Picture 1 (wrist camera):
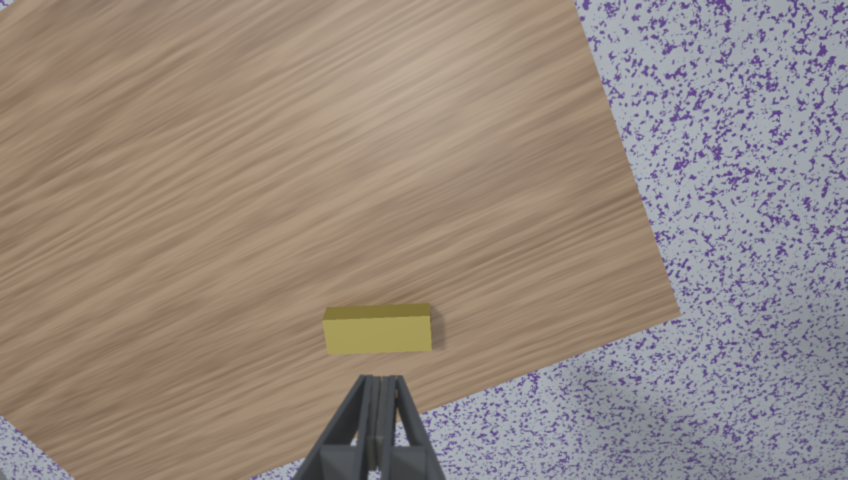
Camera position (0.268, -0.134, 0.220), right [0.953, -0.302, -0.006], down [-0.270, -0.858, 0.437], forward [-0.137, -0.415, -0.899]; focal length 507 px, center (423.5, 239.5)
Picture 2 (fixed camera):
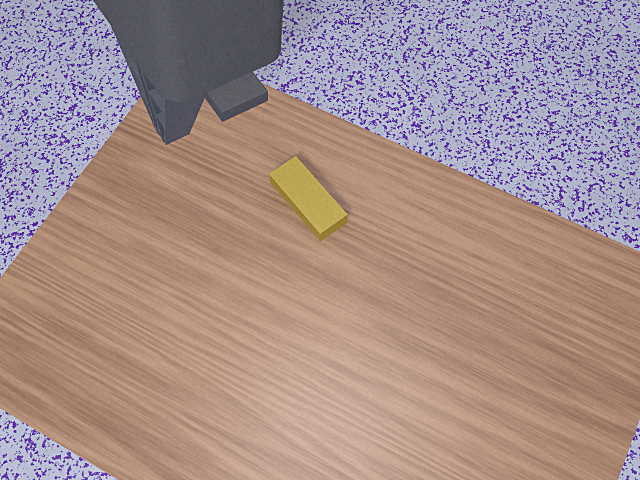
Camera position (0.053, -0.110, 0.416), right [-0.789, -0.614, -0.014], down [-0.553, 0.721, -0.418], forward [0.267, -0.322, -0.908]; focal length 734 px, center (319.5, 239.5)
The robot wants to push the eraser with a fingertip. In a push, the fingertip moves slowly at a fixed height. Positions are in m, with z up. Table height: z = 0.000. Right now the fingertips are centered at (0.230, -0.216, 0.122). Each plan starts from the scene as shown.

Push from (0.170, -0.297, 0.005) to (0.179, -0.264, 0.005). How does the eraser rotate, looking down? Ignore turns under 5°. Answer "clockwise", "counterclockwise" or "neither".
clockwise

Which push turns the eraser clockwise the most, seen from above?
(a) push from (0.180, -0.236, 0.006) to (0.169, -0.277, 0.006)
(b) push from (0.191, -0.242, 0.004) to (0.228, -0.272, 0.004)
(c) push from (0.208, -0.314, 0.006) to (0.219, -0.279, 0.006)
(b)

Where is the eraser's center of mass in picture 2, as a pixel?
(307, 198)

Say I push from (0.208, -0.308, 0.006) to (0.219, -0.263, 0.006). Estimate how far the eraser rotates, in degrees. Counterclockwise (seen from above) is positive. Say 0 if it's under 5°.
52

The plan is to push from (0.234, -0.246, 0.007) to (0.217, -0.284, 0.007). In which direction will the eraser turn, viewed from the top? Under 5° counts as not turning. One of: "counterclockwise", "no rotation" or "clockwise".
clockwise

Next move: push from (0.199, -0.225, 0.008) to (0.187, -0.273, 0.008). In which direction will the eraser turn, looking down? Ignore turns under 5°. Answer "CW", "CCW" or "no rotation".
CCW

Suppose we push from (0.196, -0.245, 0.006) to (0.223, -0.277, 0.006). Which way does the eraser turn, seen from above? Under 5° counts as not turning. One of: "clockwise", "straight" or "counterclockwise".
clockwise

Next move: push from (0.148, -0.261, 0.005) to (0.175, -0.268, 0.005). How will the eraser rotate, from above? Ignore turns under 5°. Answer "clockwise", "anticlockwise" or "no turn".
no turn

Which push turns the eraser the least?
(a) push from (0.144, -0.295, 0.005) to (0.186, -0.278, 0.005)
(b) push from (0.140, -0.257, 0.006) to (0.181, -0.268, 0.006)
(b)

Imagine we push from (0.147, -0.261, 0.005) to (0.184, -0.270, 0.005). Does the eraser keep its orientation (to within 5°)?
Yes

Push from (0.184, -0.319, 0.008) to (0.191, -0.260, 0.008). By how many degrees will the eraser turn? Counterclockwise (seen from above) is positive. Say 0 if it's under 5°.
-42
